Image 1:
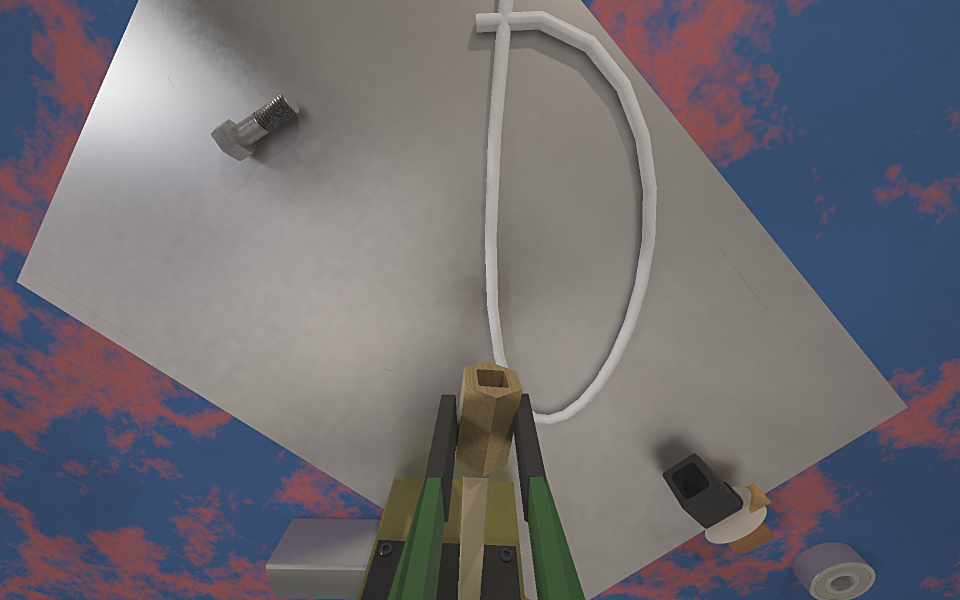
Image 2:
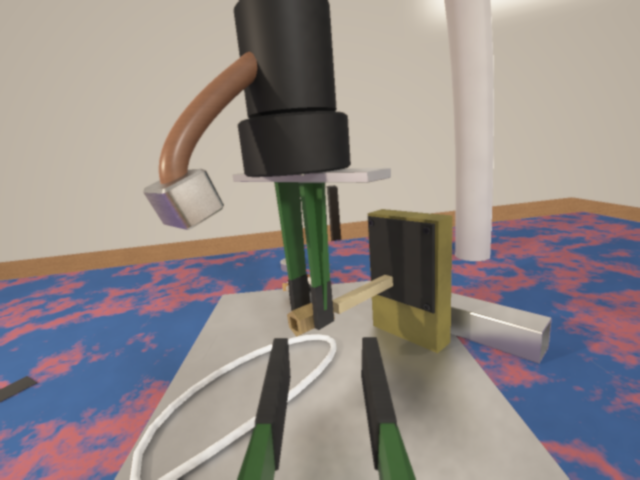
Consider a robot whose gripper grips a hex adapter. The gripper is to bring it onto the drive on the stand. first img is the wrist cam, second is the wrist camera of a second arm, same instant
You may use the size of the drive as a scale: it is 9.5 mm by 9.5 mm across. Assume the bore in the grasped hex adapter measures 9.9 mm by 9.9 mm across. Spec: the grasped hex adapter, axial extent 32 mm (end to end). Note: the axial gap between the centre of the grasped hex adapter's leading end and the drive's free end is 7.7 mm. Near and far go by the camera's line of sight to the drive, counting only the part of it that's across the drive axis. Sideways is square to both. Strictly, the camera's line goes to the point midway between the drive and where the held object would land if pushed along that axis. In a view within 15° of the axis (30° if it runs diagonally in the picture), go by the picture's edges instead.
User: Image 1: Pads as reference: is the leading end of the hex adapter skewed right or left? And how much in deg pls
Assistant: left, 9 degrees
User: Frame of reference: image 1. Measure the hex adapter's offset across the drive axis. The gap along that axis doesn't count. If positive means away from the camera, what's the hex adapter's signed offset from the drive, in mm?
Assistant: -1.0 mm
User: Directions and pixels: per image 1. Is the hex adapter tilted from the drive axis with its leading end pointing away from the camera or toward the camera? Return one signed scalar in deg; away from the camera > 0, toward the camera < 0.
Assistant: 0
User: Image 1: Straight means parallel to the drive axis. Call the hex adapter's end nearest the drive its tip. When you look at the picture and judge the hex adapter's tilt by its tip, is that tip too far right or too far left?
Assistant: The tip is too far left.
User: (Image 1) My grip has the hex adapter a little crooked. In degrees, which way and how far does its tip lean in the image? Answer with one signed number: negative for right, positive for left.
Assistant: 5°
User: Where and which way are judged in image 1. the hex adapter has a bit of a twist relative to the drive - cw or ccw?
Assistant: ccw
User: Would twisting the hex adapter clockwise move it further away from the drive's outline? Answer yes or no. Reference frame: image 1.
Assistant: No
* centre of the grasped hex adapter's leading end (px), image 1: [479, 452]
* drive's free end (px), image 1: [476, 466]
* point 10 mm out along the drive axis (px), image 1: [477, 445]
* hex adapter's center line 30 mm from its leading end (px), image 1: [491, 382]
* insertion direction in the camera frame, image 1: [-0.05, 0.94, 0.33]
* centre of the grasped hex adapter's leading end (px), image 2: [327, 309]
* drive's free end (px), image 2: [334, 307]
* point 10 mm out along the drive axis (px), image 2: [325, 312]
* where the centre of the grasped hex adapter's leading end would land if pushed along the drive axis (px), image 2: [334, 306]
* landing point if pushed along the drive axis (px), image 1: [478, 469]
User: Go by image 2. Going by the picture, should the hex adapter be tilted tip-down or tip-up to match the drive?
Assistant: tip-up
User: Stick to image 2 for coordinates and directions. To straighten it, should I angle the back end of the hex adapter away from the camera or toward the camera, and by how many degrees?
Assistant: Toward the camera, 4 degrees
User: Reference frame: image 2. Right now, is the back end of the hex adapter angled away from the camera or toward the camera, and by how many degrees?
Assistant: Away from the camera, 4 degrees
